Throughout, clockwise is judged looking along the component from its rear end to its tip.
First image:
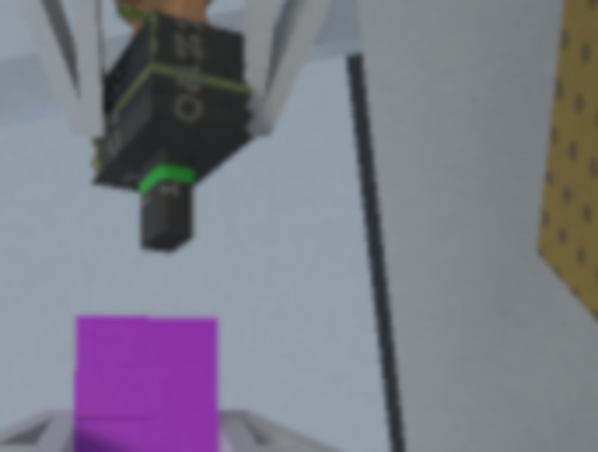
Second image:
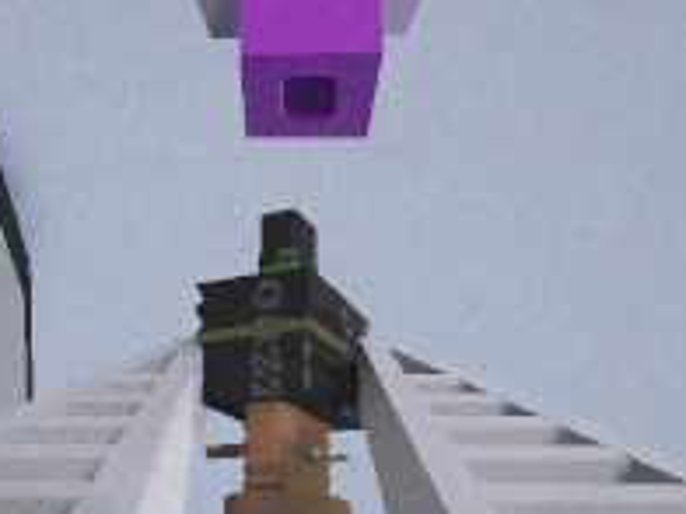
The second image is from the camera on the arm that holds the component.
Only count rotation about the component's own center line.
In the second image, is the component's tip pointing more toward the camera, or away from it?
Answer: Away
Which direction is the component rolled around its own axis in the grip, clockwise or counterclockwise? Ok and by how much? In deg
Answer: Counterclockwise, 24°
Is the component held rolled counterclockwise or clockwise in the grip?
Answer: Counterclockwise
